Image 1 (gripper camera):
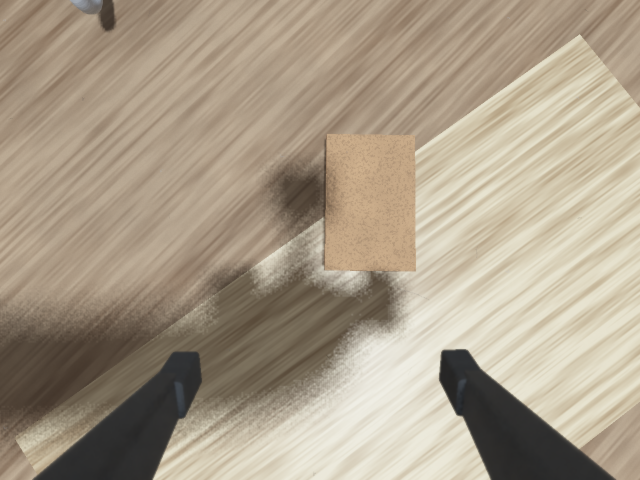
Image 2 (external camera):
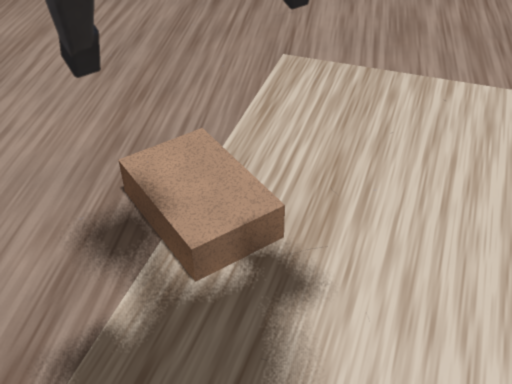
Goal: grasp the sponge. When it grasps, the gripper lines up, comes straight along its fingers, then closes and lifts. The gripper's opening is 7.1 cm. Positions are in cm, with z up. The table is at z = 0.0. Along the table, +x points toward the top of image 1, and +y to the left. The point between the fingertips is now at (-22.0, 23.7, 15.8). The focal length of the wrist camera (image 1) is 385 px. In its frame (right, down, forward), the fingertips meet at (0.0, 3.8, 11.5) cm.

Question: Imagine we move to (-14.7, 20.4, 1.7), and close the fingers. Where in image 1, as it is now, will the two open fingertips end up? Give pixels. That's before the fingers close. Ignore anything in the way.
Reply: (314, 207) and (419, 206)

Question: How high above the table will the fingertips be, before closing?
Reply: 1.7 cm

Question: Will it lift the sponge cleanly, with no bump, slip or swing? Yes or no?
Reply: Yes
